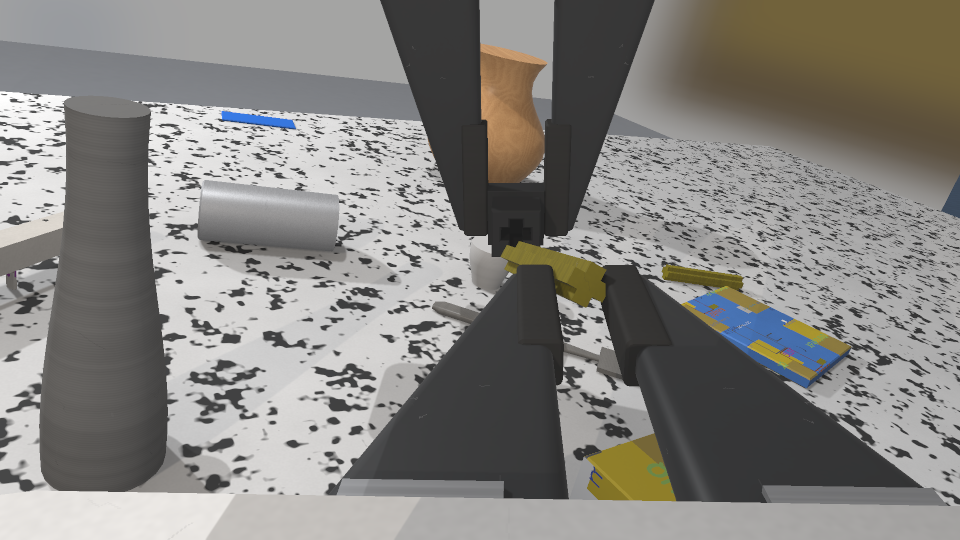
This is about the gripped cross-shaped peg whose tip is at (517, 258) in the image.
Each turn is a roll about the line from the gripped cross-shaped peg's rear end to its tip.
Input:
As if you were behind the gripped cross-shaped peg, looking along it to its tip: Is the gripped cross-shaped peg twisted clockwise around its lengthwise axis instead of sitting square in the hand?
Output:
yes
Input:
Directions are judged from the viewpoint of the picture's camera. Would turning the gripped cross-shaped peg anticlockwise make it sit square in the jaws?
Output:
yes
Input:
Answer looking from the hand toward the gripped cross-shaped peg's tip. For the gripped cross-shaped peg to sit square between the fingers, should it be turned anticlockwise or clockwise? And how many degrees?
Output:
29° anticlockwise
